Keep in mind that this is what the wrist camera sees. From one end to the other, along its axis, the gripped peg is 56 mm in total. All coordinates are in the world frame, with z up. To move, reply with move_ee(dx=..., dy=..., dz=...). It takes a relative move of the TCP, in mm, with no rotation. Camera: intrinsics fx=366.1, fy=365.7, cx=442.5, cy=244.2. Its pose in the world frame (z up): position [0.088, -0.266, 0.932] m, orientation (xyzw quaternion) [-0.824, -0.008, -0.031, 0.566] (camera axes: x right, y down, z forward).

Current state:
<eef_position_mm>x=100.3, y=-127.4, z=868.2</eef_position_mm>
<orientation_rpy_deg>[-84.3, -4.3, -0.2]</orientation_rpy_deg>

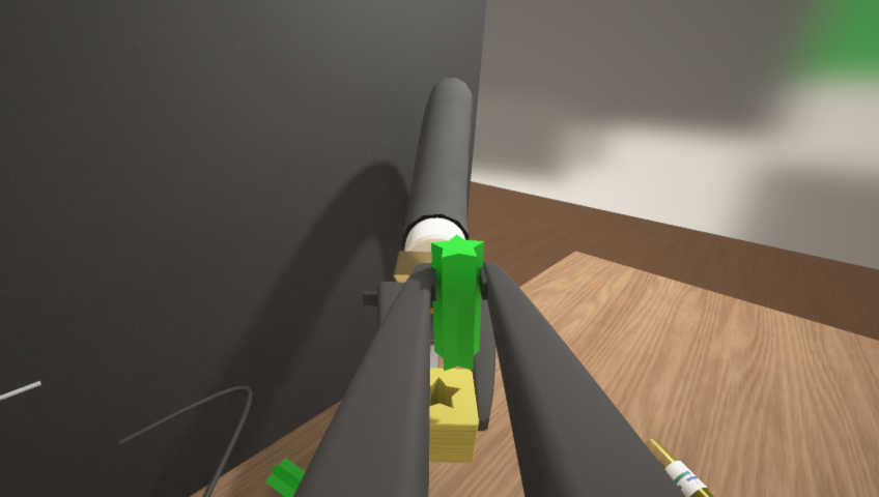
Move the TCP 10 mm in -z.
move_ee(dx=0.0, dy=0.0, dz=-10.0)
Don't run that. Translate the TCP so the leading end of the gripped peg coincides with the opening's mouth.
move_ee(dx=-6.6, dy=2.5, dz=-23.6)
